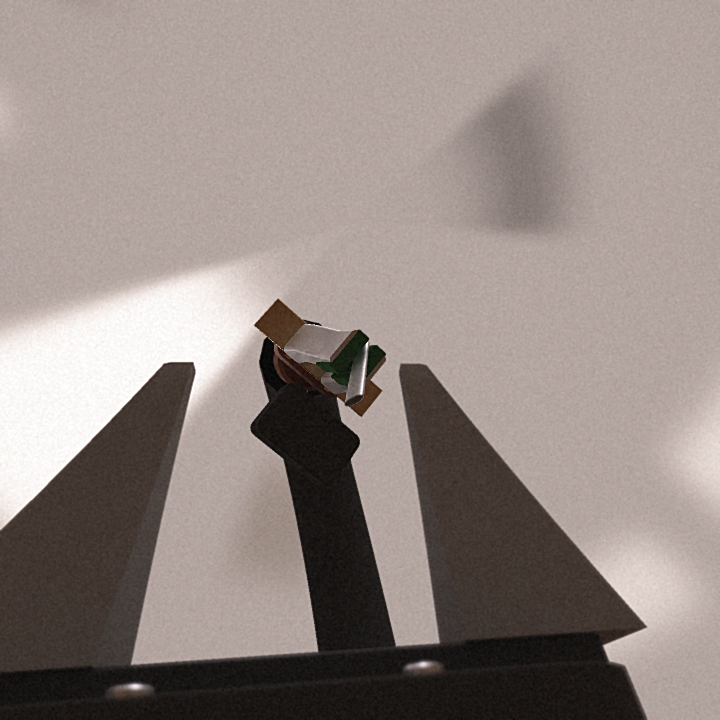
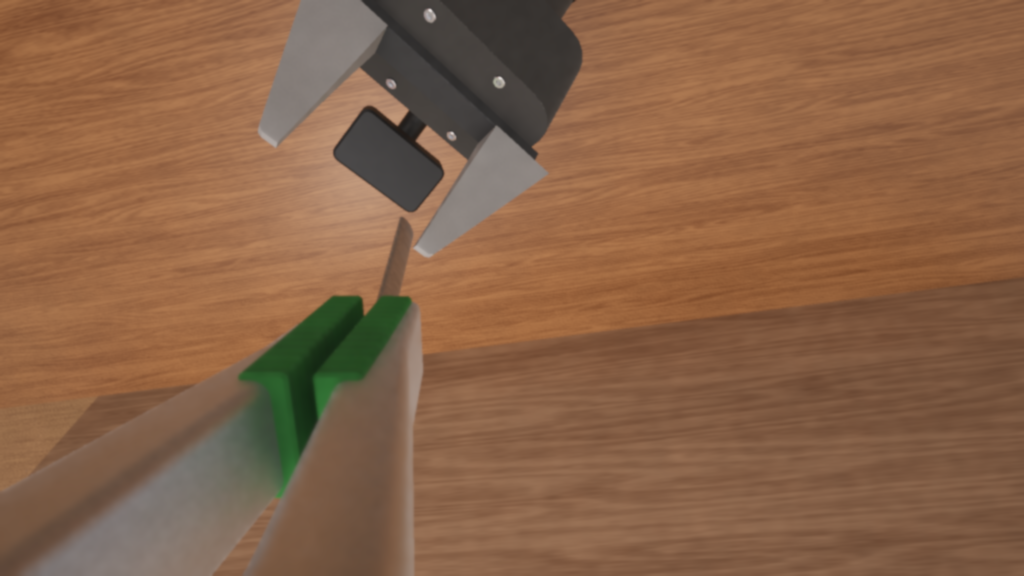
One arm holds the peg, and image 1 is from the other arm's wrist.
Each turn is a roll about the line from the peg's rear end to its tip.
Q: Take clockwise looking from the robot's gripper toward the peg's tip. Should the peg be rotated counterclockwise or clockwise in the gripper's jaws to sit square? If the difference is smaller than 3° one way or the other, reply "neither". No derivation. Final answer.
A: Clockwise

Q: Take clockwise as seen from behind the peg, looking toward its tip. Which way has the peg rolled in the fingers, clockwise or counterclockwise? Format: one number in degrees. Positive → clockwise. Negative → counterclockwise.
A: -15

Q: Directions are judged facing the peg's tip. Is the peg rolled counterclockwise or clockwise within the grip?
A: Clockwise

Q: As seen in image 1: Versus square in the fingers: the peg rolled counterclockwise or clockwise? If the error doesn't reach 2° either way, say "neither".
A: Clockwise

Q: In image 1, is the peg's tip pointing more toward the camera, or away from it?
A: Toward
